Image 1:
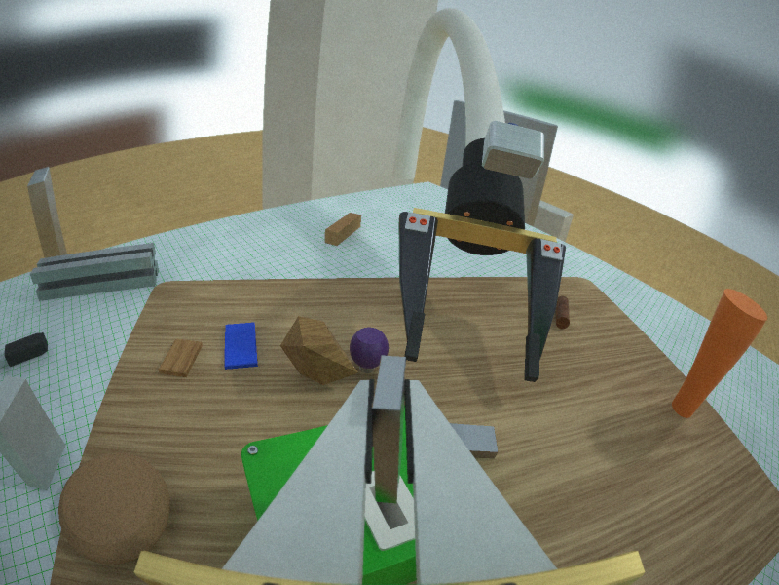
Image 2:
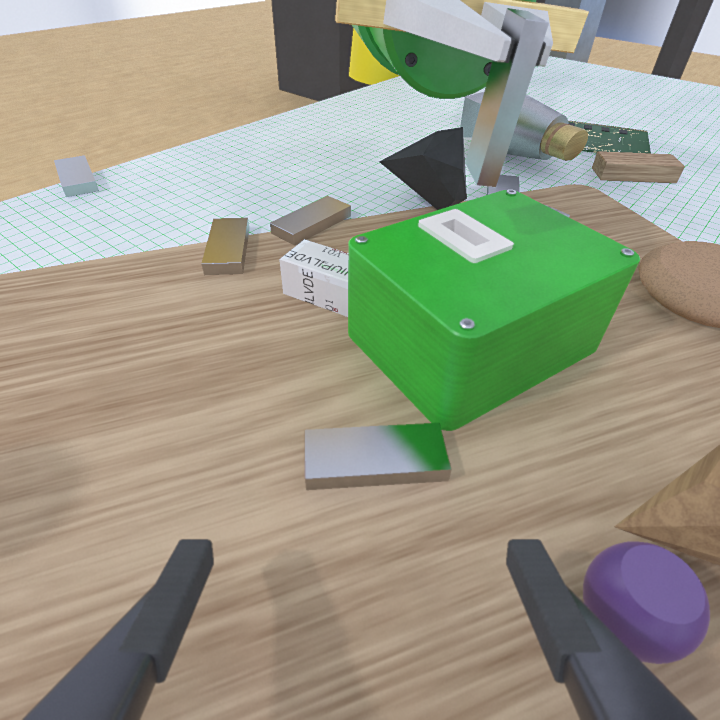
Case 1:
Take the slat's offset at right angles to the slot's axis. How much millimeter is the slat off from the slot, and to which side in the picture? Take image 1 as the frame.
1.8 mm to the left
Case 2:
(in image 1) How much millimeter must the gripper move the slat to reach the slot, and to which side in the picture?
1.8 mm to the right
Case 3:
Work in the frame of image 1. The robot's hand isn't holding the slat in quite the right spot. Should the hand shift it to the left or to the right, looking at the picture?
It should shift it to the right.
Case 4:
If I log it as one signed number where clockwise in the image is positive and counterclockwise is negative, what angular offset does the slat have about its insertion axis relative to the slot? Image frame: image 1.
30°
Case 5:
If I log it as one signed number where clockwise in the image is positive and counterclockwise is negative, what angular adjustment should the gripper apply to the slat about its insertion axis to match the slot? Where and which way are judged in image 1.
-30°
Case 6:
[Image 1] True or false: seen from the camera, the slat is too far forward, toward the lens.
True
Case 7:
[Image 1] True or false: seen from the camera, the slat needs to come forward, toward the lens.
False
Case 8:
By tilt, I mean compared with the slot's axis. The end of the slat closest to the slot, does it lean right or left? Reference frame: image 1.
It leans right.
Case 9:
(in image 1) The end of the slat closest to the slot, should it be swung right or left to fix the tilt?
It should be swung left.
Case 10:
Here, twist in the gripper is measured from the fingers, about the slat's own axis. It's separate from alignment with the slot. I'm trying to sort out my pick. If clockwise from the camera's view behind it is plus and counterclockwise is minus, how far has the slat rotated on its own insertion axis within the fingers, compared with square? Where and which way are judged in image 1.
6°
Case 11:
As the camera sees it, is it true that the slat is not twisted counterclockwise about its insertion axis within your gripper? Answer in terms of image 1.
Yes
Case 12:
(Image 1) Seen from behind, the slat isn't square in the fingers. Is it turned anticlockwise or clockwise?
clockwise
